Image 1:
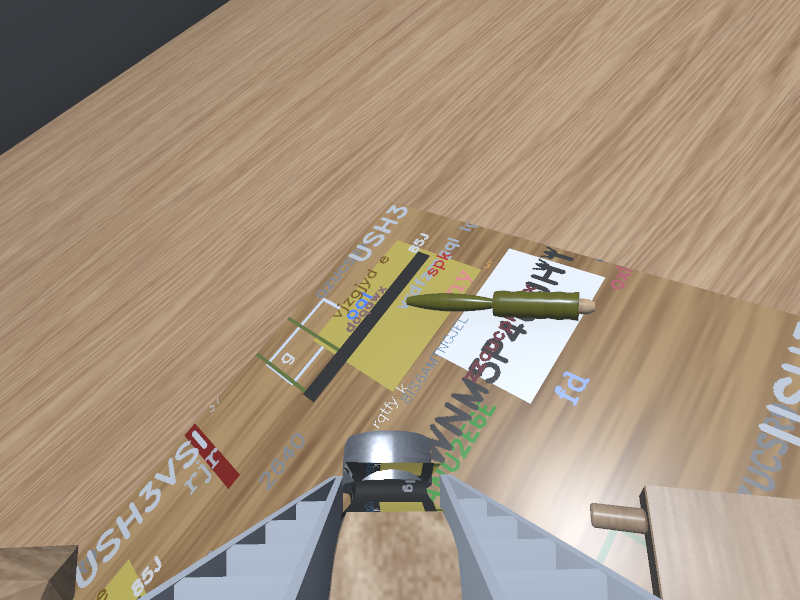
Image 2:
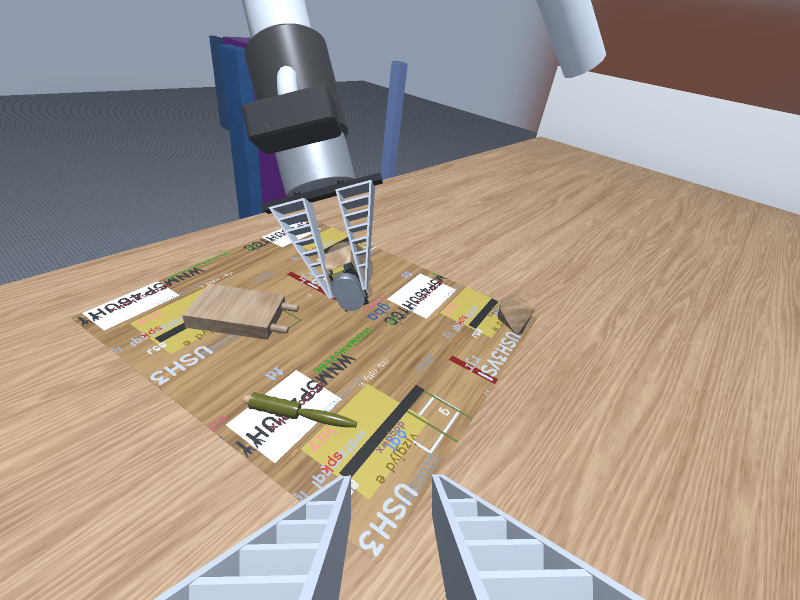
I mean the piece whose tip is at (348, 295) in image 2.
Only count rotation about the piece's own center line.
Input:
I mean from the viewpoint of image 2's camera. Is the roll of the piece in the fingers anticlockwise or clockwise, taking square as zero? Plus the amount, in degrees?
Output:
7 degrees anticlockwise
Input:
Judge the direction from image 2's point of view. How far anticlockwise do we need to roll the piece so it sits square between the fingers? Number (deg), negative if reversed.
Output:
-7
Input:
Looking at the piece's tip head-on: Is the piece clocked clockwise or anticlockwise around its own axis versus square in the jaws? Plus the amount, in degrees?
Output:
7 degrees anticlockwise
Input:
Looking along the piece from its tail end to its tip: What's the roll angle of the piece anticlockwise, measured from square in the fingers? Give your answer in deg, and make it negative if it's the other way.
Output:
-7
